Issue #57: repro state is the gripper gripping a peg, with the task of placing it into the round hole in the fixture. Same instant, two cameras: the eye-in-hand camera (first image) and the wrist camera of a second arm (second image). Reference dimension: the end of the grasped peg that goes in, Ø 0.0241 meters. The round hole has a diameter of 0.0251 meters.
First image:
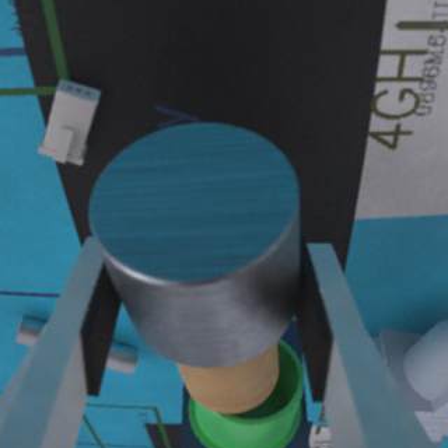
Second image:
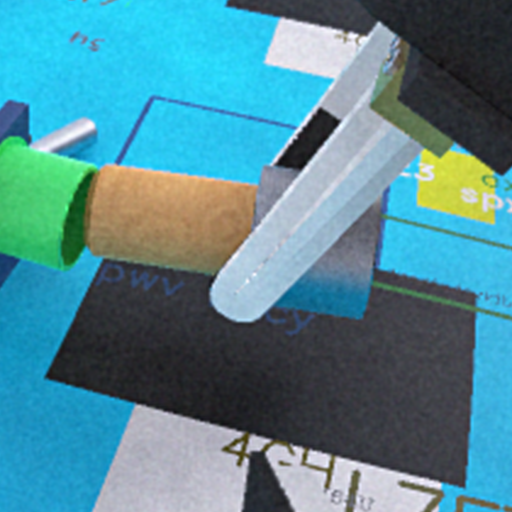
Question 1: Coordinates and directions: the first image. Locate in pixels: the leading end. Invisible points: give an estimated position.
(231, 373)
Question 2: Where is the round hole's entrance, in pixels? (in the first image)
(250, 375)
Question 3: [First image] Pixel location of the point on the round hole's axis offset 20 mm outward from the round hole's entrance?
(256, 337)
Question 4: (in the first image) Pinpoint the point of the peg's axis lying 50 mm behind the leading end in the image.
(207, 267)
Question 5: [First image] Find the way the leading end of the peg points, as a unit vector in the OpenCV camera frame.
[0.08, 0.74, 0.67]
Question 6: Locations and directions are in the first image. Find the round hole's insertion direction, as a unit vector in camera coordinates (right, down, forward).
[-0.05, 0.78, 0.63]
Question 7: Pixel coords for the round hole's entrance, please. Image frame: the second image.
(80, 218)
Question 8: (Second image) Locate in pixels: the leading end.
(93, 209)
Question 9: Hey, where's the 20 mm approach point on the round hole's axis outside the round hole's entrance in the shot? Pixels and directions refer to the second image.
(154, 240)
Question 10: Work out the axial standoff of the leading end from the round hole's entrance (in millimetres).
1.6 mm
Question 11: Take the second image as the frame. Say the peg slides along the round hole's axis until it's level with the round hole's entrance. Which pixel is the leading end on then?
(88, 207)
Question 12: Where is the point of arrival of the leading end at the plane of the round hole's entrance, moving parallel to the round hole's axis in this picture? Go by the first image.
(231, 375)
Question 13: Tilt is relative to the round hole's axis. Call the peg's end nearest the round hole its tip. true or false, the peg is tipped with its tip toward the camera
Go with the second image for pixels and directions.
true
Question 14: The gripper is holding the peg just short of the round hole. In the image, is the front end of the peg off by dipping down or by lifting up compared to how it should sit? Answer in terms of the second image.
down
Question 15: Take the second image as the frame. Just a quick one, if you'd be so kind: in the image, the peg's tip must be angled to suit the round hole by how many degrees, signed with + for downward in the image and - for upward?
-7°
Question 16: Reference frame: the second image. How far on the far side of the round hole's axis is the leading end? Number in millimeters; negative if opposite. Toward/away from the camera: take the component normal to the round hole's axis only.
+3.6
